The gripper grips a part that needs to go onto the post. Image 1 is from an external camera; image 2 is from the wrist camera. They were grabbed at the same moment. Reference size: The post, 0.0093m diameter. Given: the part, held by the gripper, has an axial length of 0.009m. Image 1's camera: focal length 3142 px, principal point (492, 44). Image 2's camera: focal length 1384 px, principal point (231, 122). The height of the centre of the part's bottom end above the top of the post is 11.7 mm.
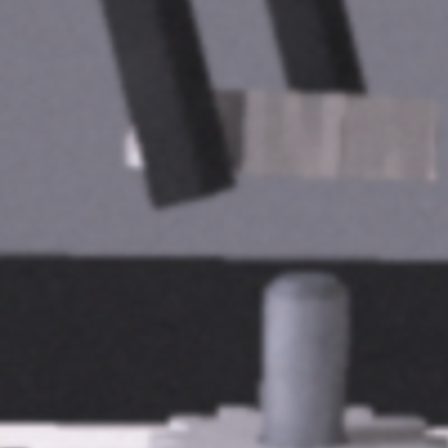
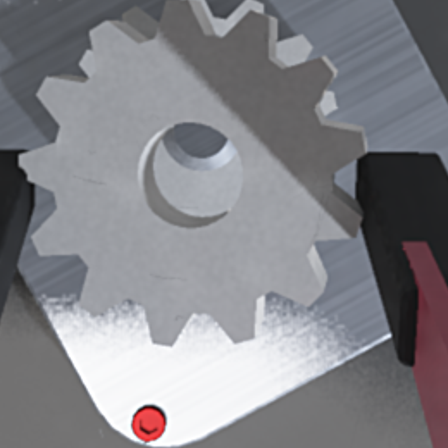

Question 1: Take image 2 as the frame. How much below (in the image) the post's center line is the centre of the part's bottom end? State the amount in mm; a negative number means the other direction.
3.4
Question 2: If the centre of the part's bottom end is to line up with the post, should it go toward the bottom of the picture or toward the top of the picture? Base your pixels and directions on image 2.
up
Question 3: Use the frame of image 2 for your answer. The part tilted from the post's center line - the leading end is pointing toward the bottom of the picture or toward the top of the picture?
up
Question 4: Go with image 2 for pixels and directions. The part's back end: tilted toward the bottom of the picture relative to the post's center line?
yes
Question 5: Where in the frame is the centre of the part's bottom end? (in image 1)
(282, 172)
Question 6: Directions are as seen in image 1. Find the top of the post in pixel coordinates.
(307, 278)
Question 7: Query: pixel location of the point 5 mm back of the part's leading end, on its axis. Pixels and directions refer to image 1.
(284, 128)
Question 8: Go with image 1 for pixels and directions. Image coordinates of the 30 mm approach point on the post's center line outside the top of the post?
(315, 13)
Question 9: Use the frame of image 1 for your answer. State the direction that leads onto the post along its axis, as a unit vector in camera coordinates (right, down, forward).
[-0.04, 0.99, 0.12]
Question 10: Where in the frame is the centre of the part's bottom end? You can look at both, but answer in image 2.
(202, 167)
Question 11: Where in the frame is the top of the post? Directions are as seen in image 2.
(201, 130)
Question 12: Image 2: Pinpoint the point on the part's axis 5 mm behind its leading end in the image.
(195, 171)
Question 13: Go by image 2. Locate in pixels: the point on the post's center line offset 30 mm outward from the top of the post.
(203, 141)
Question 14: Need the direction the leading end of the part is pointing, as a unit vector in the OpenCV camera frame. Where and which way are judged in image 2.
[0.12, -0.06, 0.99]
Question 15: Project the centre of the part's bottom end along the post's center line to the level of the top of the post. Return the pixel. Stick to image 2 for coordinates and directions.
(202, 161)
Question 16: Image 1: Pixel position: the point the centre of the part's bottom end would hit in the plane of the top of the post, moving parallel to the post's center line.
(279, 275)
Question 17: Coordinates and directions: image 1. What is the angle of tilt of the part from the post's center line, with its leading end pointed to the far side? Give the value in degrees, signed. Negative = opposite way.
-8
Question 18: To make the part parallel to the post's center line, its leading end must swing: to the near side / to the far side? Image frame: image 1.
far side
